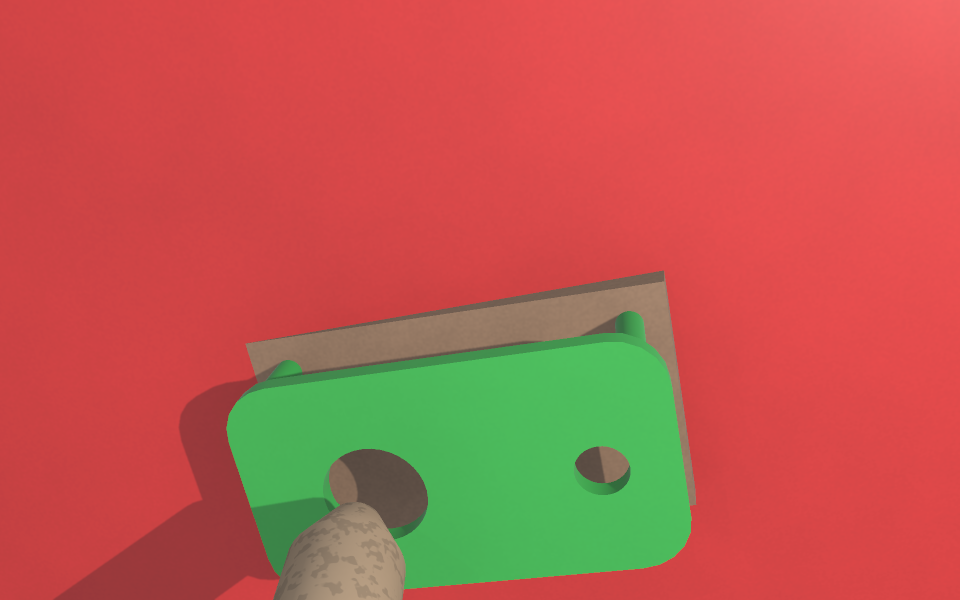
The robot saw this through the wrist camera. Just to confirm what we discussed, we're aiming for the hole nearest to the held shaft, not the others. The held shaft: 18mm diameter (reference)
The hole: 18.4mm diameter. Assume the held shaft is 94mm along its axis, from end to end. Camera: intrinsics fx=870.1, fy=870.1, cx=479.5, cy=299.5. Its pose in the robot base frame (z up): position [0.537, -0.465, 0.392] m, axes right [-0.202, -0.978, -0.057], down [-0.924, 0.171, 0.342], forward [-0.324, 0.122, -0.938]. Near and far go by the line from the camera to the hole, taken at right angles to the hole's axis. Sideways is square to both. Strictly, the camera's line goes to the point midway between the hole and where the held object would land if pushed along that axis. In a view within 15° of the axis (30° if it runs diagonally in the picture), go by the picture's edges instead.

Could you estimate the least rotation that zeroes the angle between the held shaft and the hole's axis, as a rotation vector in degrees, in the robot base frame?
[-7, 3, 0]
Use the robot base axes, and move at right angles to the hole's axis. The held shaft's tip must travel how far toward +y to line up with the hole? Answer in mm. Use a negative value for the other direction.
-0.8
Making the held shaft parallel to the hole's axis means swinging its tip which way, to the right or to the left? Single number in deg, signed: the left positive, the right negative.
-7
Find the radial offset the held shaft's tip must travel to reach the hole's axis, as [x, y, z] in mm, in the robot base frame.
[-0.8, -0.8, 0.1]
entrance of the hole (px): (375, 495)
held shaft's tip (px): (355, 524)
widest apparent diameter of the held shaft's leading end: 54 px
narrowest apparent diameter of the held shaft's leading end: 44 px
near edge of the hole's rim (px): (393, 453)
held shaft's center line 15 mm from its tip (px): (341, 587)
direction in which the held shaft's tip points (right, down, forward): [0.00, -0.38, 0.93]
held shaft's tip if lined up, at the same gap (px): (361, 527)
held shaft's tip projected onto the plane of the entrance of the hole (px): (369, 492)
